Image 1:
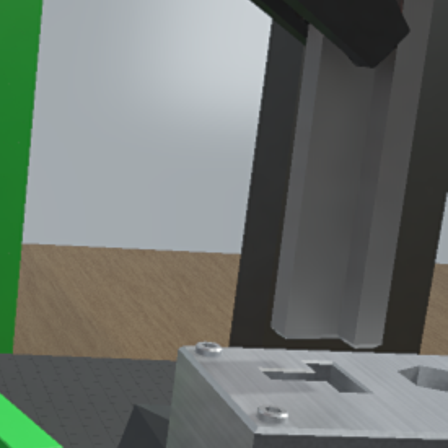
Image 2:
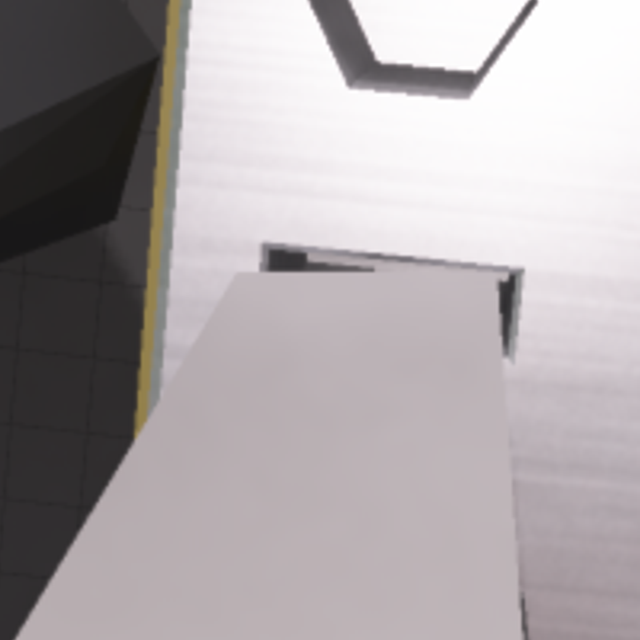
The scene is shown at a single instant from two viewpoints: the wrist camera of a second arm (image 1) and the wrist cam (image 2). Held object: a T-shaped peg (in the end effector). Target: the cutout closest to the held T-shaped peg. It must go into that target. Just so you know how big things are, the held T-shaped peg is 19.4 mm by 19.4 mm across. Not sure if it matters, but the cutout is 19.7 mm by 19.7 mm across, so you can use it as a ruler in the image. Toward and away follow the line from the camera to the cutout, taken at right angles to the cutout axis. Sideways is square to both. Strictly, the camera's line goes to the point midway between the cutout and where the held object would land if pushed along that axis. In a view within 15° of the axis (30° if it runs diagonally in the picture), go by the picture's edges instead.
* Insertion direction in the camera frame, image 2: [0.00, -0.16, 0.99]
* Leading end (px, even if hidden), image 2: x=368, y=396
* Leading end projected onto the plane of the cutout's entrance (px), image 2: x=375, y=374
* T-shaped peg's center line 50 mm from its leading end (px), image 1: x=347, y=113

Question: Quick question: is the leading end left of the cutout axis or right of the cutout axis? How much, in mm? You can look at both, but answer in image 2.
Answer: Left, 0.4 mm
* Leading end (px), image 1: x=317, y=335
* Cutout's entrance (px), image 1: x=308, y=375
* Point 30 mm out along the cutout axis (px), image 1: x=328, y=246
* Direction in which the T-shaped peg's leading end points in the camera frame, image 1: [-0.04, 0.97, 0.24]

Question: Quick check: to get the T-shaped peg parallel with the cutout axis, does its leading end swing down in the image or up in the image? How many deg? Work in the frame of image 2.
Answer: Down, 1.3°

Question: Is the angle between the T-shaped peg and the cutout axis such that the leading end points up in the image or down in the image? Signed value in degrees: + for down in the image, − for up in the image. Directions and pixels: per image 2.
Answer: -1.3

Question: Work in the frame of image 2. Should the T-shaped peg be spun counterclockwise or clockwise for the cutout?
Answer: Clockwise

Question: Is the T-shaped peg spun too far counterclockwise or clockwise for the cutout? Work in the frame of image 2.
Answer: Counterclockwise
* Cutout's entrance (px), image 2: x=381, y=383
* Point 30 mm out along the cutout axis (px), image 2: x=357, y=465
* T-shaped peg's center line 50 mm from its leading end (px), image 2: x=331, y=586
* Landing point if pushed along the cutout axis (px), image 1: x=311, y=374

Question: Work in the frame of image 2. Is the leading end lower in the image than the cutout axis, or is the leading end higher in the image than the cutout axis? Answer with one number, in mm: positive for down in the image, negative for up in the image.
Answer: -0.8

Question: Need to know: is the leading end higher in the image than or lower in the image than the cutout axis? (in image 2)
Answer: Higher

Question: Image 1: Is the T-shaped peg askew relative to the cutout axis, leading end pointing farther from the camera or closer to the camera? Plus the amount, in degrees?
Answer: Farther, 1.4°

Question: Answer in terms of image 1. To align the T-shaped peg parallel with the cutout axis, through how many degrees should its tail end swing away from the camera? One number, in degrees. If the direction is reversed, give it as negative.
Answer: 1.4

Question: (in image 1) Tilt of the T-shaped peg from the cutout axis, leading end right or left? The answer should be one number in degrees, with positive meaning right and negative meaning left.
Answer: 0.7
